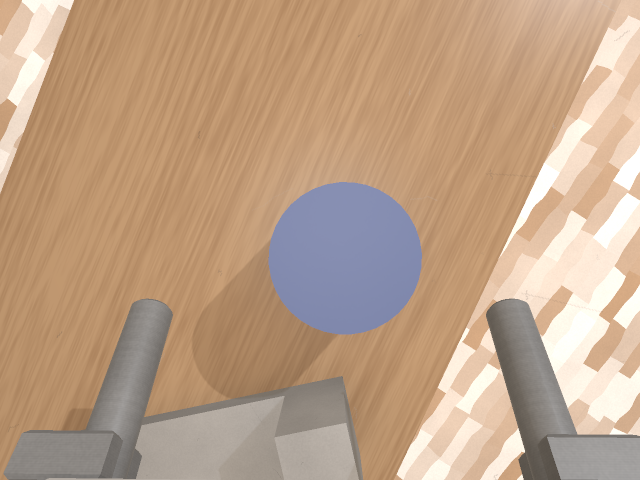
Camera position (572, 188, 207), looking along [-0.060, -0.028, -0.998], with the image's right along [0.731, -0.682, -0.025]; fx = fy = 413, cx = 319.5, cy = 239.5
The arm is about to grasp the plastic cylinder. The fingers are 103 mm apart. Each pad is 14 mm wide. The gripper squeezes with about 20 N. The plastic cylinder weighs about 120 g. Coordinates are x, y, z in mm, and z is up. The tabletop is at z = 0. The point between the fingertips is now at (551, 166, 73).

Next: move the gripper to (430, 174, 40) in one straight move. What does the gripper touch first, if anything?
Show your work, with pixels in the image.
Path of the gripper's tip: (327, 308) to (107, 468)
Height above the table: 73 mm to 40 mm
After 81 mm, a finger hits the stepped steel block at (322, 427).
Answer: The stepped steel block

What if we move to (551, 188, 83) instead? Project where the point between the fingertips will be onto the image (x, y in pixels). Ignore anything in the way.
(277, 262)

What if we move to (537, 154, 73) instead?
(321, 363)

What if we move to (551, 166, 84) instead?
(327, 317)

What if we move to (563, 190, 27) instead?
(310, 225)

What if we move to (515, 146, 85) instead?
(286, 441)

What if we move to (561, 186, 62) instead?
(310, 239)

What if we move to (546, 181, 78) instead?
(284, 287)

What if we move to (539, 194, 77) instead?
(240, 273)
